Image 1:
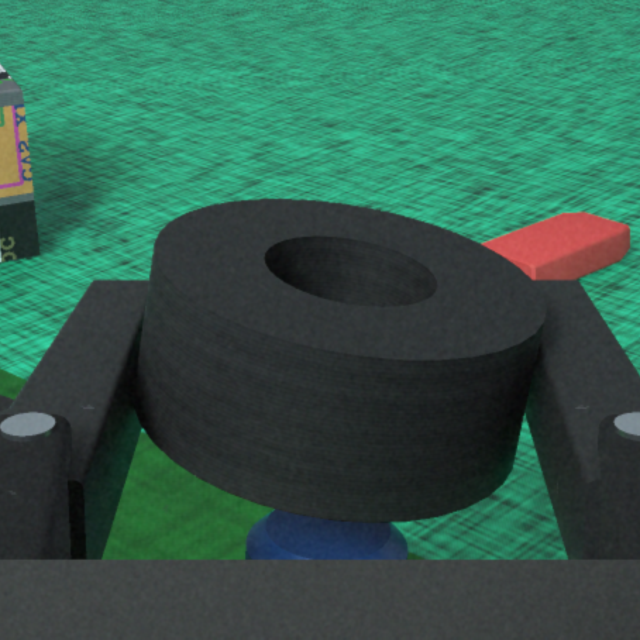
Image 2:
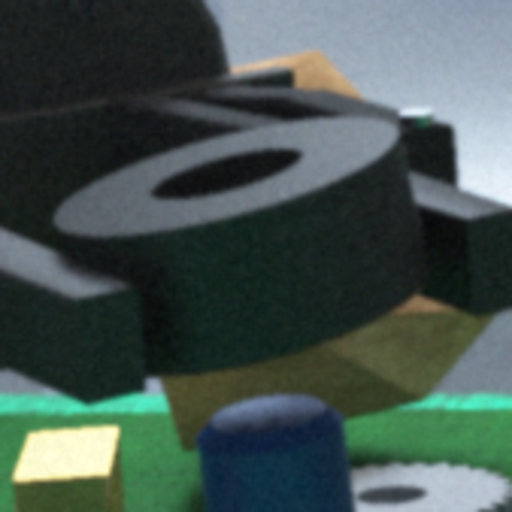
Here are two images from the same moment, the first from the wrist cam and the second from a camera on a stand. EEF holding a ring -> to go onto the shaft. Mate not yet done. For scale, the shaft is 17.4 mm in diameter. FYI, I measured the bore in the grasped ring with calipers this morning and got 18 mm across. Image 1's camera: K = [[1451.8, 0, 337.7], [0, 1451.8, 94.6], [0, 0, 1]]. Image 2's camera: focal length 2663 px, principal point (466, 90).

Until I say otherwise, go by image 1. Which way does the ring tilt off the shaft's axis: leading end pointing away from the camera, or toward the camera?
away
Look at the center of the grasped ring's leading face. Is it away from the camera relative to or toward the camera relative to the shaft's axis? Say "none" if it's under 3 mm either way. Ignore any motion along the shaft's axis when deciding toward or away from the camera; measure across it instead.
none
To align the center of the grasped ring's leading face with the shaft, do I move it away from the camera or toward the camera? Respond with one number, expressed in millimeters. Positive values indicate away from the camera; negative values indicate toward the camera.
-0.6
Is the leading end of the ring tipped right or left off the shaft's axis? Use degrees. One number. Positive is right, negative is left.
-6
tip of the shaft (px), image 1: (328, 527)
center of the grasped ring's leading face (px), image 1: (325, 417)
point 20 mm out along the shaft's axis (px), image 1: (338, 353)
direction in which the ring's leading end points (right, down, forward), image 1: [-0.16, 0.95, 0.25]
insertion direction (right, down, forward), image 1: [-0.05, 0.97, 0.23]
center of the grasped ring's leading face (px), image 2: (262, 310)
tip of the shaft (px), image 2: (267, 413)
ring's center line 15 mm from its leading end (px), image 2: (230, 188)
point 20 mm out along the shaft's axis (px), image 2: (243, 248)
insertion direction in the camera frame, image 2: [0.12, 0.97, 0.19]
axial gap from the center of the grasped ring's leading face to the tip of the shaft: 12.4 mm
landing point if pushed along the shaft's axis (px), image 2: (277, 412)
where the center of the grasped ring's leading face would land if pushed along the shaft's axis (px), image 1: (319, 523)
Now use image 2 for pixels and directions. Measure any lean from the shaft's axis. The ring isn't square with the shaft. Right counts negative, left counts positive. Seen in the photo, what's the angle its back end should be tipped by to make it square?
-6°
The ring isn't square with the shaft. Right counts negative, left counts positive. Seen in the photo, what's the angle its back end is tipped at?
6°
